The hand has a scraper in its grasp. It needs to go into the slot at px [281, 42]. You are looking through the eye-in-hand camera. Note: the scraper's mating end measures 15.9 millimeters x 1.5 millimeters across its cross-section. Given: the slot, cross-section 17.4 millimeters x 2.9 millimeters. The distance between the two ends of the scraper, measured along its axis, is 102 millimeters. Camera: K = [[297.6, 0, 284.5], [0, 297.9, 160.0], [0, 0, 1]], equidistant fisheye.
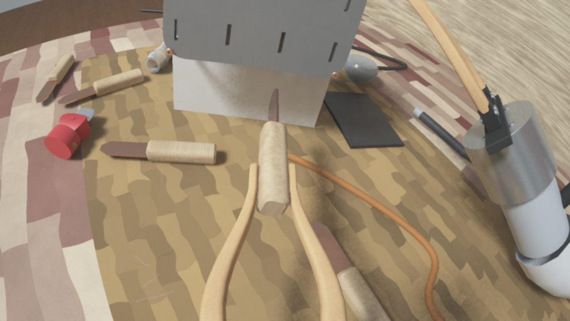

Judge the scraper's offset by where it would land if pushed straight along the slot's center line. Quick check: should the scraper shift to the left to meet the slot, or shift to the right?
It should shift to the right.

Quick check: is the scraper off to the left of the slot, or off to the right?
It's off to the left.

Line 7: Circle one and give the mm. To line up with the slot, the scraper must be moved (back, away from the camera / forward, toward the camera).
Forward, toward the camera, 29.6 mm

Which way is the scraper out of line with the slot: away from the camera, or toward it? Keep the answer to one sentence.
It is out of line away from the camera.

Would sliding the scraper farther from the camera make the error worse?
Yes

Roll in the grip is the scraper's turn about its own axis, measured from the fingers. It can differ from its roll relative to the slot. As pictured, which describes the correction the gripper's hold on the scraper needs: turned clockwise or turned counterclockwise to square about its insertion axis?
It needs to be turned counterclockwise.

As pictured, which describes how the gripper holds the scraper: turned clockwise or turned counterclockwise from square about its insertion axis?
It's held turned clockwise from square.

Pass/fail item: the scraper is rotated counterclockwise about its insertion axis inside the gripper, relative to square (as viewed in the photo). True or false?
False

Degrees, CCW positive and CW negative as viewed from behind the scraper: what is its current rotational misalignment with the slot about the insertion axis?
-10°
